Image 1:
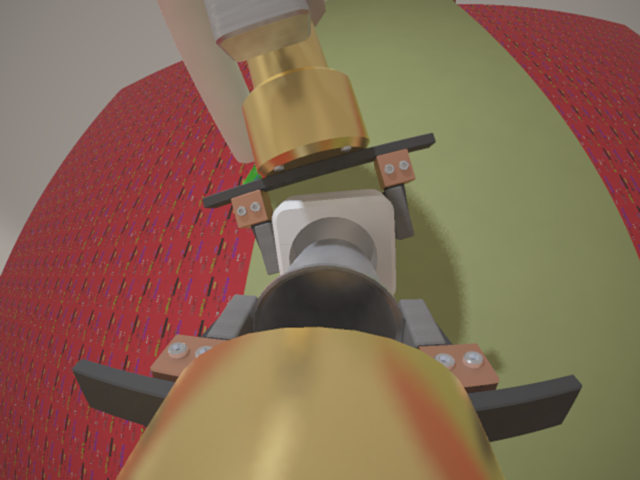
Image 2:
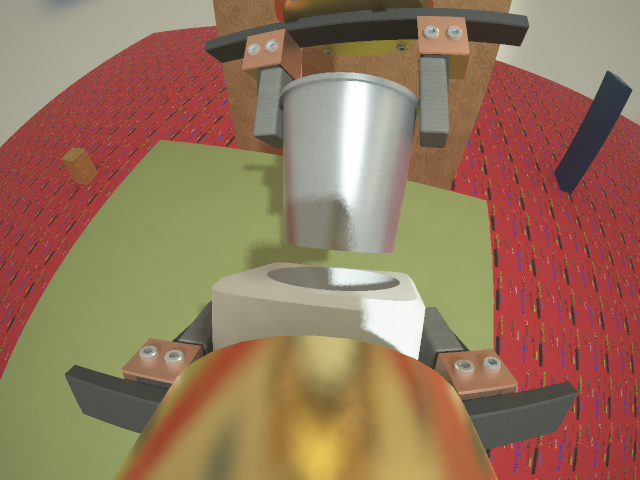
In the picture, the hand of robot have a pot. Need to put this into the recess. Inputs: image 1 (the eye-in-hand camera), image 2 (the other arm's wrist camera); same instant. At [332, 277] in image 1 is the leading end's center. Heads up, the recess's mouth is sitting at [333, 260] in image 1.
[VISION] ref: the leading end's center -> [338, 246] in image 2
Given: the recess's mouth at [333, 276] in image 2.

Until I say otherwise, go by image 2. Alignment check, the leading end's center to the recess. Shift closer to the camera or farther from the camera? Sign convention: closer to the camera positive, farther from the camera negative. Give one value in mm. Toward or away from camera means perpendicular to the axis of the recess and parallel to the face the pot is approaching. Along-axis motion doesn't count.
4.4

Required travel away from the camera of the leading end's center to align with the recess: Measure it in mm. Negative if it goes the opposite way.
-4.4
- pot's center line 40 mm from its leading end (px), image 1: [328, 322]
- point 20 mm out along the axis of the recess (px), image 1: [332, 276]
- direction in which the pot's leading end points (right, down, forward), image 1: [0.07, -0.28, 0.96]
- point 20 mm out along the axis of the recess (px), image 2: [337, 215]
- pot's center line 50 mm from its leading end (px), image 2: [350, 104]
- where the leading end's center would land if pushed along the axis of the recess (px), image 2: [337, 274]
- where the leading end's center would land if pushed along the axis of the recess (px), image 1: [333, 269]

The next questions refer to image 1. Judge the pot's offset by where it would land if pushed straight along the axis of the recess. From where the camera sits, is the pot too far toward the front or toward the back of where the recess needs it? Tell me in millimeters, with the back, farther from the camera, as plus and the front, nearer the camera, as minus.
+4.6 mm
